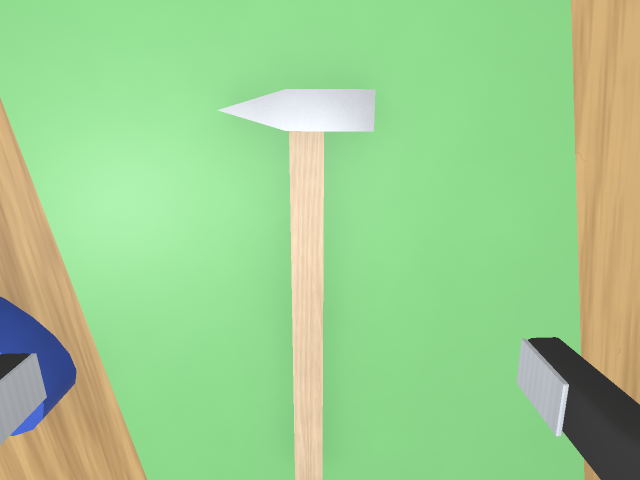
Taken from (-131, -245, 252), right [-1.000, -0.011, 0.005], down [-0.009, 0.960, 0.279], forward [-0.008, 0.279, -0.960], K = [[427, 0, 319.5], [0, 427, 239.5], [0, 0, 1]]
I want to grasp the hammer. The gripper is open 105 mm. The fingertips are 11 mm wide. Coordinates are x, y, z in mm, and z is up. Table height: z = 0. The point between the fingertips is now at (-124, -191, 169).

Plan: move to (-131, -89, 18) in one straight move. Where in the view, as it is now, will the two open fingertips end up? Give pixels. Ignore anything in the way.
(230, 377) and (397, 372)

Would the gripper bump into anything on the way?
No

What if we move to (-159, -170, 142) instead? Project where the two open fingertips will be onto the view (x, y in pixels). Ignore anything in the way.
(231, 387) and (587, 376)

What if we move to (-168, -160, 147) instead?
(258, 426) and (619, 415)

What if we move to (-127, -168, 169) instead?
(74, 462) and (519, 449)

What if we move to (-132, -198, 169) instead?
(74, 347) and (560, 332)

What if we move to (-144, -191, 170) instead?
(133, 379) and (616, 365)

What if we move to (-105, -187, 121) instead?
(76, 303) and (394, 294)
